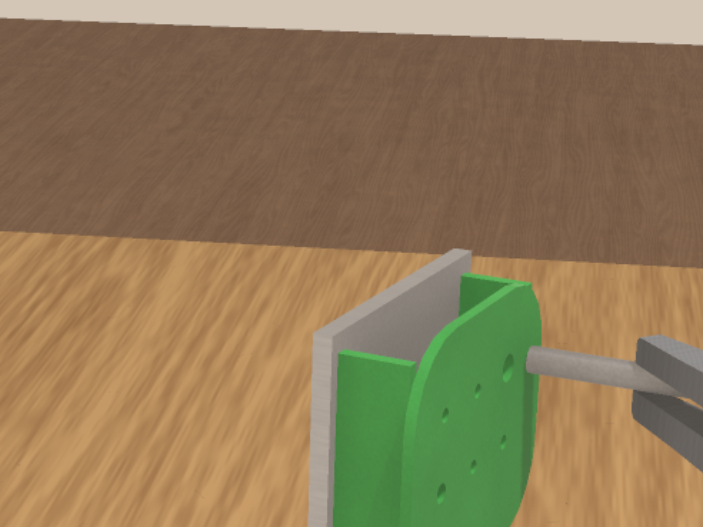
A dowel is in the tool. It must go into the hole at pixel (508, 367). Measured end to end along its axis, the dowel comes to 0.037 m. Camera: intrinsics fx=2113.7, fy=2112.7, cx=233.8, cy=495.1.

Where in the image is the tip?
(530, 359)
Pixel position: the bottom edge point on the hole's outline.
(505, 382)
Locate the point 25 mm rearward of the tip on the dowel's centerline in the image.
(642, 376)
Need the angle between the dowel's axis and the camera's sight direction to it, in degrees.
74°
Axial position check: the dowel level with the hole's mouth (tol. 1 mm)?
Yes
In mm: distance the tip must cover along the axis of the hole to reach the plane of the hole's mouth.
0.3 mm
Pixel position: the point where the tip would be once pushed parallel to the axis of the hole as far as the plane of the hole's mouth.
(529, 358)
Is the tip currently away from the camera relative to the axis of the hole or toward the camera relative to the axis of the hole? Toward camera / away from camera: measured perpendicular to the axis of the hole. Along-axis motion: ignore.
Away
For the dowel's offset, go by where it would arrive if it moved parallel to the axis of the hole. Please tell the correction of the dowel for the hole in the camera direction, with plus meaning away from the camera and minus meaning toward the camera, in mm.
-12.3 mm
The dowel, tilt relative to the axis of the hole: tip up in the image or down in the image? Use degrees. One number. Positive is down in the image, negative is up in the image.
1
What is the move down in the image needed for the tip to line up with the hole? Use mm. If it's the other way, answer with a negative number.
2.7
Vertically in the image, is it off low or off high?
High
